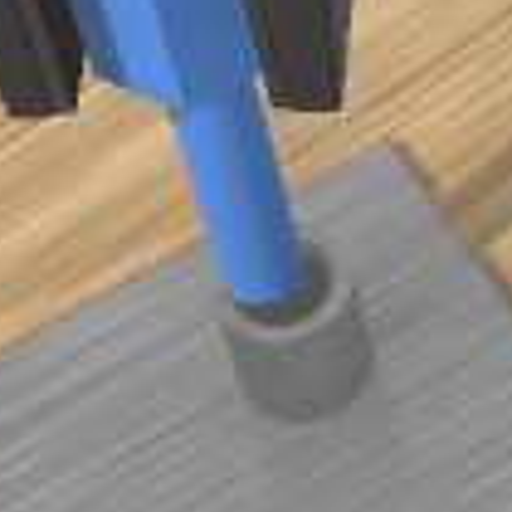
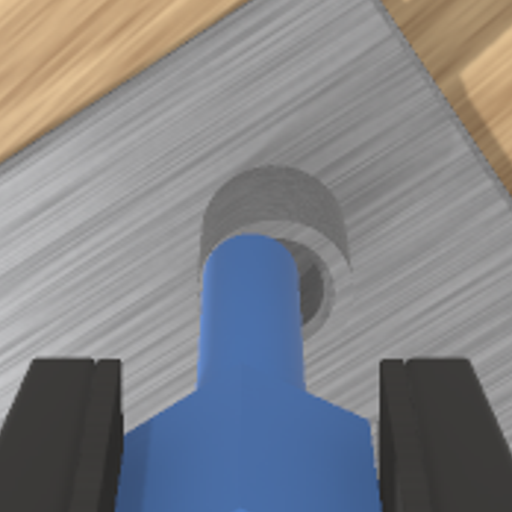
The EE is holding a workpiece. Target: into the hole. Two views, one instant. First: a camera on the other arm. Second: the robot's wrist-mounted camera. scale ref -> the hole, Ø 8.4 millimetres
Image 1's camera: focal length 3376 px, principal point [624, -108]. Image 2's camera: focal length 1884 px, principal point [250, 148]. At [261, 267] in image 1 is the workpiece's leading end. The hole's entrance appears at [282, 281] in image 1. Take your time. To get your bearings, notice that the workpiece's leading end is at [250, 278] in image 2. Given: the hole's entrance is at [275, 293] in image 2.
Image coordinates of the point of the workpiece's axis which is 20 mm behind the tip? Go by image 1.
[226, 145]
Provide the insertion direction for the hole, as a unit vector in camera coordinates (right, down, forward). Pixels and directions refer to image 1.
[0.08, 0.64, 0.77]
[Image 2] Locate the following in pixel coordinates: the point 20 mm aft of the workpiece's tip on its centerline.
[250, 377]
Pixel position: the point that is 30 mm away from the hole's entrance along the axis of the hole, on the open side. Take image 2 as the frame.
[280, 456]
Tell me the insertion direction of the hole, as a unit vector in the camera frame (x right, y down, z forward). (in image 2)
[0.00, -0.31, 0.95]
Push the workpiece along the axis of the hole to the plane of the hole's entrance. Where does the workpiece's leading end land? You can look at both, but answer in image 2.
[250, 277]
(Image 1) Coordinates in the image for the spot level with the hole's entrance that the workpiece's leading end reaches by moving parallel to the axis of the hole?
[261, 268]
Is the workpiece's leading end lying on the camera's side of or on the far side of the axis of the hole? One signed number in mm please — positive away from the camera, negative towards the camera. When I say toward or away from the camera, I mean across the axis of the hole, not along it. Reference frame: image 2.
-2
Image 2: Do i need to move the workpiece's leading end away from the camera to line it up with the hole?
yes
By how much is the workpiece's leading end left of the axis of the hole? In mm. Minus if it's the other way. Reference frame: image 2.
2
